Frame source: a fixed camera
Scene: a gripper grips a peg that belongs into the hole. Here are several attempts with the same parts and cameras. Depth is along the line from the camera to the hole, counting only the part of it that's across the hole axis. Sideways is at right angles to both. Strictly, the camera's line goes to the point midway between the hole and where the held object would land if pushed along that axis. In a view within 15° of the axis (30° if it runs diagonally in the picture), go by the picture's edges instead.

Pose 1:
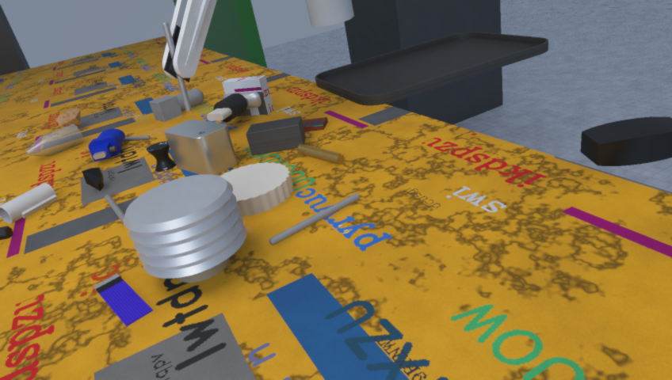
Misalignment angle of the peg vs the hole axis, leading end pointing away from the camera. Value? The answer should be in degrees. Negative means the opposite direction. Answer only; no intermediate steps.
-3
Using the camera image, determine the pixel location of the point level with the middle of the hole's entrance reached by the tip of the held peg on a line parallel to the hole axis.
[196, 134]

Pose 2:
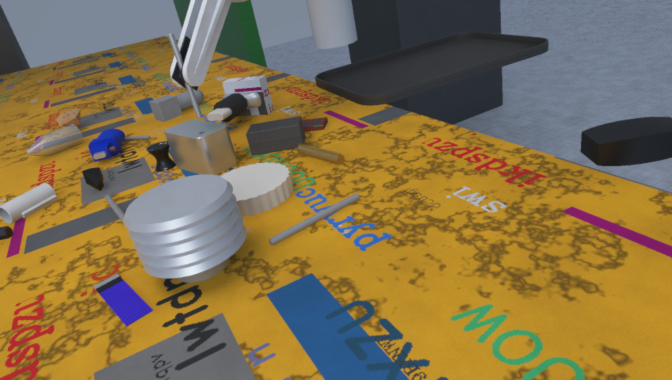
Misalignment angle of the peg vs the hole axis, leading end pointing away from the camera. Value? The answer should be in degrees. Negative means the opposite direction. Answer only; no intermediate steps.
-9
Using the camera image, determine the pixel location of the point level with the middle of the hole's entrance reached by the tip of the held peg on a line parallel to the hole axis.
[204, 131]
